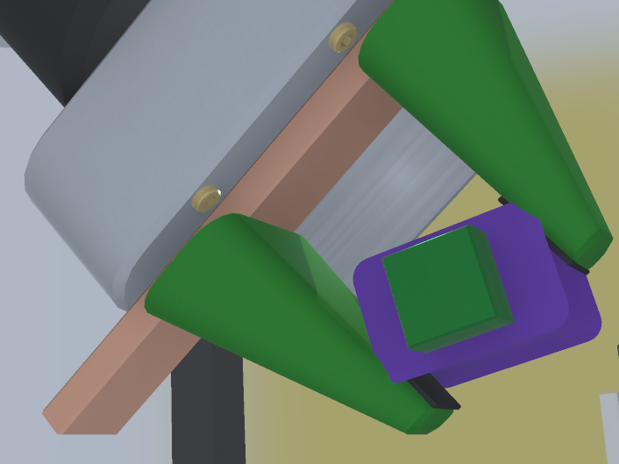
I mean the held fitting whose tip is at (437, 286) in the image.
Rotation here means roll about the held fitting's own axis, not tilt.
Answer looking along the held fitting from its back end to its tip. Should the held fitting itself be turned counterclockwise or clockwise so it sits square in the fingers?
Clockwise

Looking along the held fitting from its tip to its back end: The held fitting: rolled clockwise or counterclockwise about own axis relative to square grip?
Clockwise
